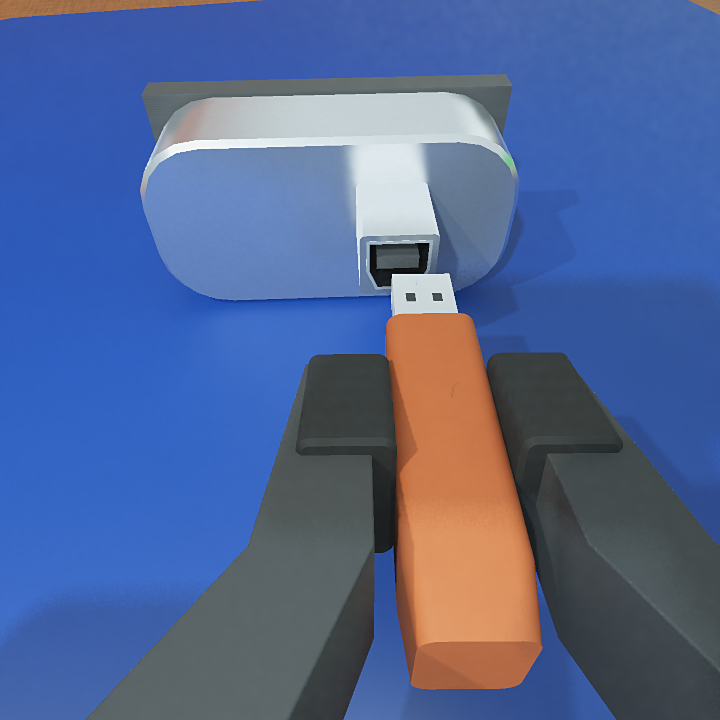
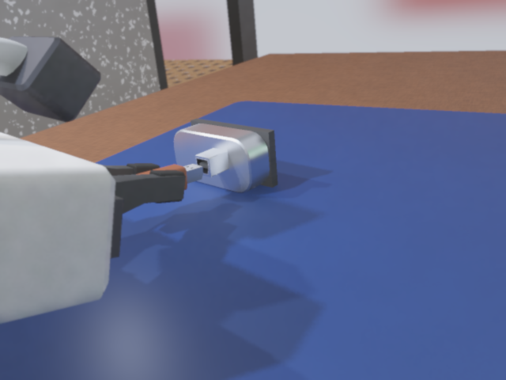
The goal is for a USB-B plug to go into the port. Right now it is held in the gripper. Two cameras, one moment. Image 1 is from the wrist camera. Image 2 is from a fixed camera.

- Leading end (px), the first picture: (418, 294)
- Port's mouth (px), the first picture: (398, 265)
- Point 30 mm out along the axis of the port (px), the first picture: (422, 431)
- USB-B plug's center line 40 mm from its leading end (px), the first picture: (456, 557)
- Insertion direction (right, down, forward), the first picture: [-0.04, -0.75, 0.66]
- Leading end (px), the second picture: (198, 171)
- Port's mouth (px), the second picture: (202, 166)
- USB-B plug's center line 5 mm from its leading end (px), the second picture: (191, 173)
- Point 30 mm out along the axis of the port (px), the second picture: (160, 184)
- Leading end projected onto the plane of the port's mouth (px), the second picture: (206, 168)
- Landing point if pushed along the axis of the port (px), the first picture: (414, 268)

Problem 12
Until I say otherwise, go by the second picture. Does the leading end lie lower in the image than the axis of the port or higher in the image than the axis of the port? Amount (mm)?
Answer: Lower, 2 mm

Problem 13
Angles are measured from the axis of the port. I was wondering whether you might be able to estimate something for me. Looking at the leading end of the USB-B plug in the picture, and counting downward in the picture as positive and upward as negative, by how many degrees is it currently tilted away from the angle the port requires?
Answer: +6°

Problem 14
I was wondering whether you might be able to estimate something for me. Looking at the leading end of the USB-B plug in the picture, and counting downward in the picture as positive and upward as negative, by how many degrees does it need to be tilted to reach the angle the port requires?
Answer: -6°

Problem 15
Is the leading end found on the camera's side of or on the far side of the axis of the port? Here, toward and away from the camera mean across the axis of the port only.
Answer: Camera's side

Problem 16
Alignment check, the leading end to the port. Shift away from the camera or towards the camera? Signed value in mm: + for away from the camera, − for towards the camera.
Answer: 2

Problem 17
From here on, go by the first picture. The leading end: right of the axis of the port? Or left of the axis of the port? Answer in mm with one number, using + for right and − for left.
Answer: 2

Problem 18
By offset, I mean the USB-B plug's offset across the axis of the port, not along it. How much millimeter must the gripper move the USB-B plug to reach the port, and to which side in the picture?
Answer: 2 mm to the left
